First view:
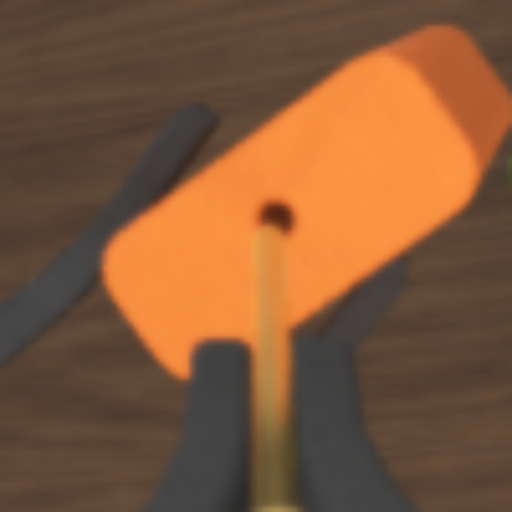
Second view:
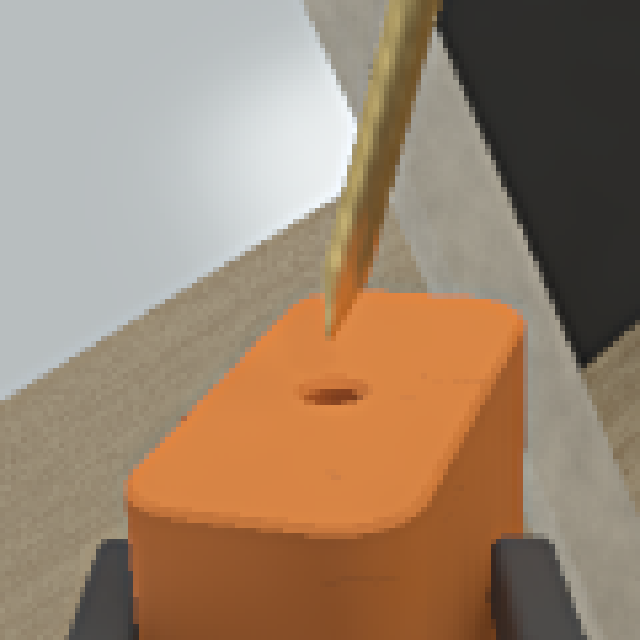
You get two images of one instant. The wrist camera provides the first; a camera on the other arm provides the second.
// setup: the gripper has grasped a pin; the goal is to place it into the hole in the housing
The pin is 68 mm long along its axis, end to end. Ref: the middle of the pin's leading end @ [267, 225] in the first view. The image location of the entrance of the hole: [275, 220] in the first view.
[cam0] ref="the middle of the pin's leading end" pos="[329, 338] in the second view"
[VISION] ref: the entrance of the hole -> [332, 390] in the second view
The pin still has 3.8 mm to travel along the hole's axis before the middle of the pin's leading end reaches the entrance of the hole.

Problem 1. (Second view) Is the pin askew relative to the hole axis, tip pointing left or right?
Left
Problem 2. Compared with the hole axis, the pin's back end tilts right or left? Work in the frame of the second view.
Right
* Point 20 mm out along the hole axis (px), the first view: [231, 255]
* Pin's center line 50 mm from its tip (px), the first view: [274, 440]
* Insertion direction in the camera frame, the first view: [0.22, -0.07, 0.97]
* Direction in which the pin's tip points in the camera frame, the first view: [0.00, -0.22, 0.98]
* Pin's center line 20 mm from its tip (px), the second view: [399, 60]
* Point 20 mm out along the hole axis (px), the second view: [321, 109]
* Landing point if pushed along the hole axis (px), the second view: [331, 390]
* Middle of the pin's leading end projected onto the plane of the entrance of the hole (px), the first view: [275, 219]
